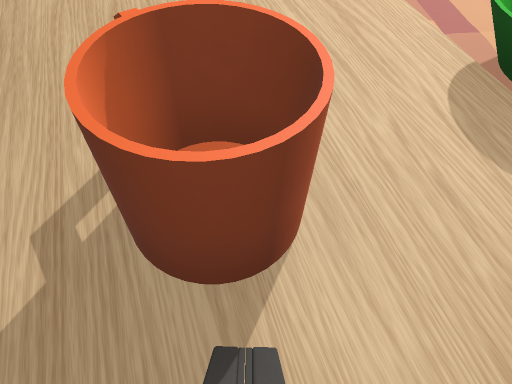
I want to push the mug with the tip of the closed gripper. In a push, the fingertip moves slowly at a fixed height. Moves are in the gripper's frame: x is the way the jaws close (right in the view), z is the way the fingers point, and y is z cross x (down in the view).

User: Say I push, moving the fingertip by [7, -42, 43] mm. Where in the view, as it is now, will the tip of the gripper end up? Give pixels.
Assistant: [265, 218]

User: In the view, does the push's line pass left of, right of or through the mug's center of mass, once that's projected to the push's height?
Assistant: Right of it

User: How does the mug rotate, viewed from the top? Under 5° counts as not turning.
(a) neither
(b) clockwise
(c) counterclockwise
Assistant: c

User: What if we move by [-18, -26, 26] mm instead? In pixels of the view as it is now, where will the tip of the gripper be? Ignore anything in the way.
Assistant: [204, 264]

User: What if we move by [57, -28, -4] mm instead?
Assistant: [416, 294]

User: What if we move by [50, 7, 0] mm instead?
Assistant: [382, 381]
